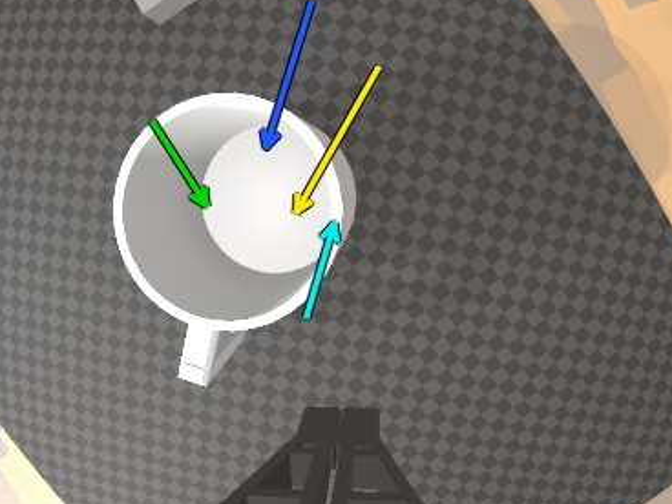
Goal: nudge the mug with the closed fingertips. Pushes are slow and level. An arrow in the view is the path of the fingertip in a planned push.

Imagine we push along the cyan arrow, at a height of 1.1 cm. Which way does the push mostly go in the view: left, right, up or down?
up

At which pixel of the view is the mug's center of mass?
(253, 217)

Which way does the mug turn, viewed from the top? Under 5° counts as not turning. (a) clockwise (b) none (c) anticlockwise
c
